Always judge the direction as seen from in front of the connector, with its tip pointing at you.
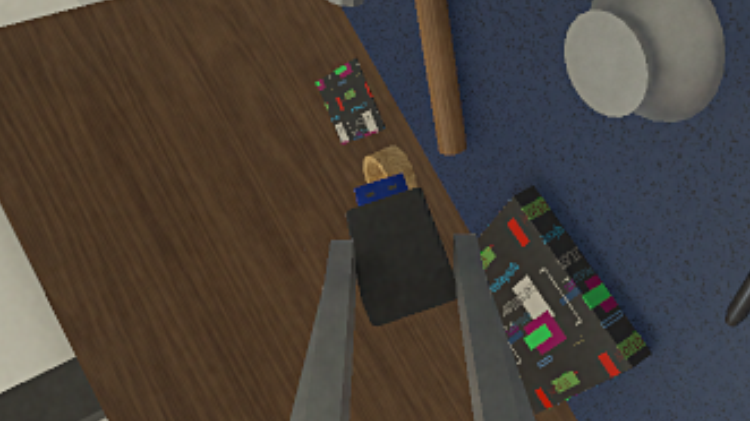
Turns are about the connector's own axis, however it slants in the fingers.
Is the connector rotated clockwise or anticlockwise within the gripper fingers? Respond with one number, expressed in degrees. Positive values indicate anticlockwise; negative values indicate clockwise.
-14
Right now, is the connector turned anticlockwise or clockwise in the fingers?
Clockwise
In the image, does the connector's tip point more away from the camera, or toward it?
Away
